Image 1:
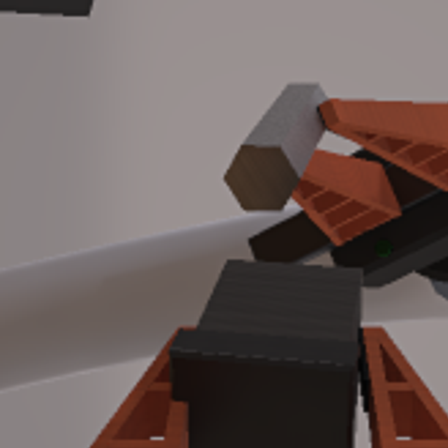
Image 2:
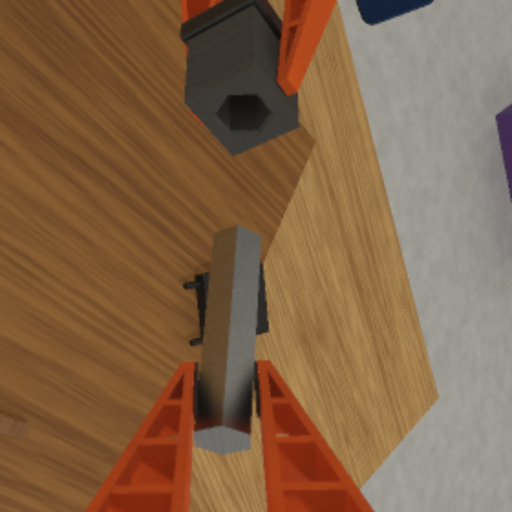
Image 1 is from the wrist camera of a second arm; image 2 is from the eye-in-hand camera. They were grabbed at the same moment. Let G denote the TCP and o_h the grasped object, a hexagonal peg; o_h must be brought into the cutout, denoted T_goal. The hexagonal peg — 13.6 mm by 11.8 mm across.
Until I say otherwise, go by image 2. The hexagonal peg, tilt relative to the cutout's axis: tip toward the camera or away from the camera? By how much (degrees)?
away, 5°

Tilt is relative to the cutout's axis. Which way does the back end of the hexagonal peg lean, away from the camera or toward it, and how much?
Toward the camera, 5 degrees.

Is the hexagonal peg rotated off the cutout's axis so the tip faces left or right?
right

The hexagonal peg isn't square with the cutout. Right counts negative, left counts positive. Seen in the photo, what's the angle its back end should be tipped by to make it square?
-3°

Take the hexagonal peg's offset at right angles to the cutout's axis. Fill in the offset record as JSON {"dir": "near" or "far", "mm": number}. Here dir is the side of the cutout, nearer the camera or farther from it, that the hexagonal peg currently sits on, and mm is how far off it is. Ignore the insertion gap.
{"dir": "far", "mm": 16.3}

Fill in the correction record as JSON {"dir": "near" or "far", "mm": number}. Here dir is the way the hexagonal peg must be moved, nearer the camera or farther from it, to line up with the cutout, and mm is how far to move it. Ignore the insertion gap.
{"dir": "near", "mm": 16.3}
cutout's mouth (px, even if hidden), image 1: (294, 329)
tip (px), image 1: (261, 178)
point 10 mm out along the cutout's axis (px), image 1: (303, 299)
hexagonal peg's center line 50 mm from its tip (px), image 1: (301, 115)
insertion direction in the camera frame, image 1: [-0.15, 0.42, -0.89]
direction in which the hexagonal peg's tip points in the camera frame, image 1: [-0.15, 0.33, -0.93]
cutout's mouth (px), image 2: (242, 115)
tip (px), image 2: (237, 243)
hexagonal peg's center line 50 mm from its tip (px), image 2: (223, 420)
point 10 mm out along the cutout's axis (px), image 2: (242, 144)
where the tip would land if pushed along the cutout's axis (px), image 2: (237, 160)
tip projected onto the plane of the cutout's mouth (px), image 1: (229, 248)

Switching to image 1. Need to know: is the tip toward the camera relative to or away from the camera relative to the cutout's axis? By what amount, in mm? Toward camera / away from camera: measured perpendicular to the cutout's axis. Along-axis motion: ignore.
toward, 9.4 mm
